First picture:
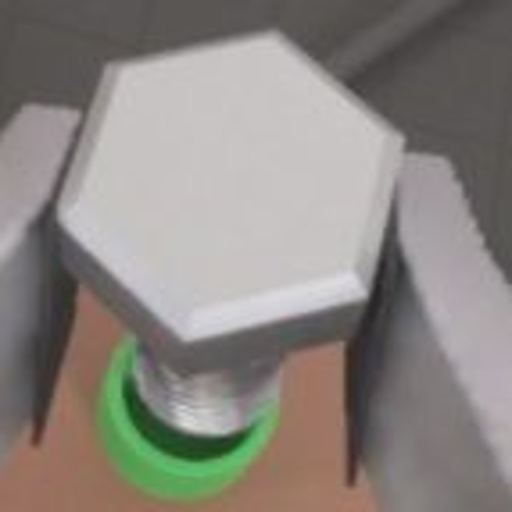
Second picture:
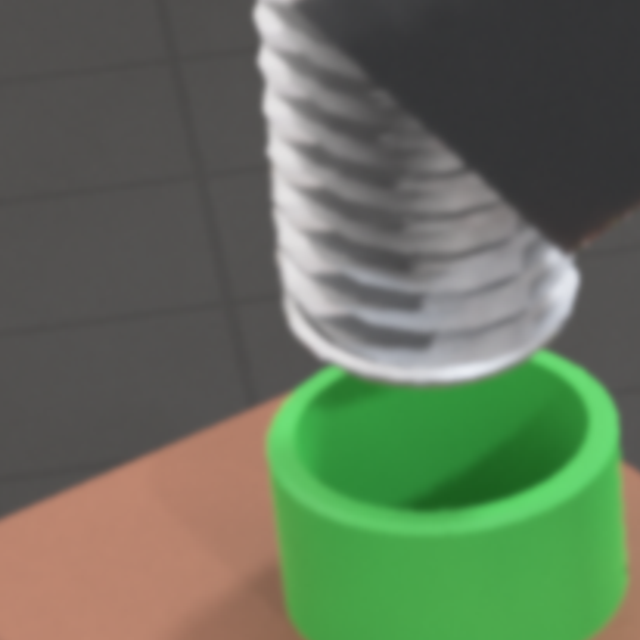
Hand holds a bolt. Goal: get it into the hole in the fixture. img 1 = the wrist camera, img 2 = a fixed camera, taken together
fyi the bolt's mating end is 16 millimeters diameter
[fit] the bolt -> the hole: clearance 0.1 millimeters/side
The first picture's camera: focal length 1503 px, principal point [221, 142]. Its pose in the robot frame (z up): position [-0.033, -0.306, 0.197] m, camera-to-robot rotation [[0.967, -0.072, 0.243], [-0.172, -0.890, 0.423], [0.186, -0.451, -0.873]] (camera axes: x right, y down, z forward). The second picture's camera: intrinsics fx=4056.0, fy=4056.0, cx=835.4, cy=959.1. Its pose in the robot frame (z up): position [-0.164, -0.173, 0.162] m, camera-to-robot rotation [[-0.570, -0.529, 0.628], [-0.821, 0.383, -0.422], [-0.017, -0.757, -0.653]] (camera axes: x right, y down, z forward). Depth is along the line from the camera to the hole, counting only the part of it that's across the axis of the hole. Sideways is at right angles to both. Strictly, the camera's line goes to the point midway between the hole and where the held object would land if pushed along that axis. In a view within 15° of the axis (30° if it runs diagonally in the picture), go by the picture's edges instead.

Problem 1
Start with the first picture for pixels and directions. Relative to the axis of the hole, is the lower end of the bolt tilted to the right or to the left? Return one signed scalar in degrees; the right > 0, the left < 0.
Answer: 7
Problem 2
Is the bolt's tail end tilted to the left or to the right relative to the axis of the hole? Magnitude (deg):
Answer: Left, 7°
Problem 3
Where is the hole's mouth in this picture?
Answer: [194, 389]
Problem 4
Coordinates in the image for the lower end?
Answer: [207, 366]
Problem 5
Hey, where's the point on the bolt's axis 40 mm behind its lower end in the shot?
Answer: [229, 203]
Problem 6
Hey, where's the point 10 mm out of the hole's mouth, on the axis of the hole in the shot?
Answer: [210, 360]
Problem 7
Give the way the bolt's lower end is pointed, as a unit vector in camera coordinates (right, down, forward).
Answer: [-0.05, 0.47, 0.88]
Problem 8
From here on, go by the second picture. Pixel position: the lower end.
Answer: [429, 299]
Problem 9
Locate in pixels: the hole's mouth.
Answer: [442, 427]
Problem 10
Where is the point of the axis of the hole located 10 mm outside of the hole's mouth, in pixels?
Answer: [426, 268]
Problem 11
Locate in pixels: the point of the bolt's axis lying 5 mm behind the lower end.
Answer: [425, 224]
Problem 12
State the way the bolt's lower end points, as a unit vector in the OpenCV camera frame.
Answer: [-0.03, 0.67, 0.74]
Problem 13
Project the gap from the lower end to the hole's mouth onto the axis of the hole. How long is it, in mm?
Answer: 8.1 mm
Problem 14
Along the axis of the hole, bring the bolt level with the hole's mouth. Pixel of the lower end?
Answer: [441, 427]
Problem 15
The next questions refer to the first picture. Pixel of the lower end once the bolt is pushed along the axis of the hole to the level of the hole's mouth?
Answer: [194, 389]
